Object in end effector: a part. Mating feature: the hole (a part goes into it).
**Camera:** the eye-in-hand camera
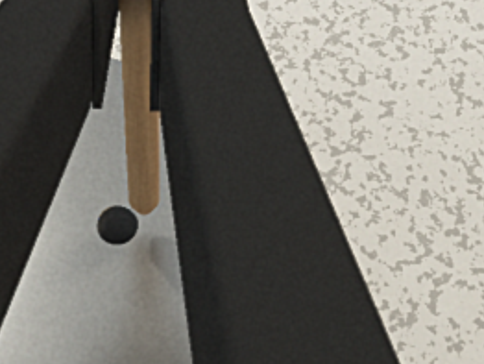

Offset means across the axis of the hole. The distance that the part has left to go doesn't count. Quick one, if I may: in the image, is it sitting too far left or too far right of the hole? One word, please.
right
